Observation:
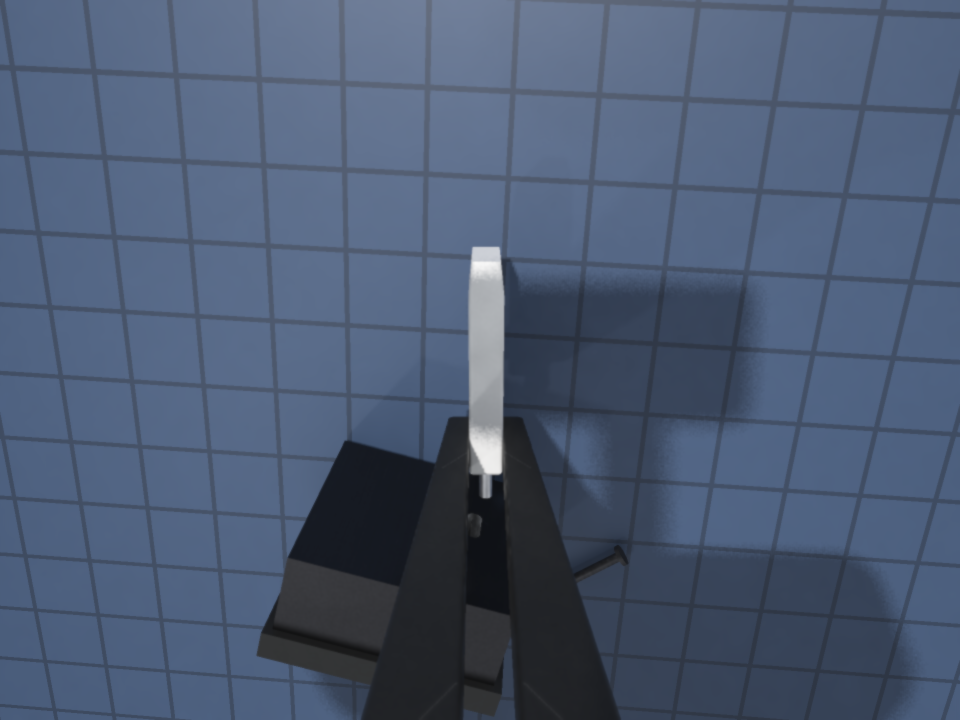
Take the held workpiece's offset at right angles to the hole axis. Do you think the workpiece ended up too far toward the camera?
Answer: Yes
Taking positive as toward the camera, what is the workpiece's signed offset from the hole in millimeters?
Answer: +2.5 mm
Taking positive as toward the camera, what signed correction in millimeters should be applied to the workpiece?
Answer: -2.5 mm
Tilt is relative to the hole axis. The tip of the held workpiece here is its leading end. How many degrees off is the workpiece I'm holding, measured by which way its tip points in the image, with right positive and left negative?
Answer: 14.8°
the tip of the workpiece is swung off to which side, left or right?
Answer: right
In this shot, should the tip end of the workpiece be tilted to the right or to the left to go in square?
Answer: It should be tilted to the left.
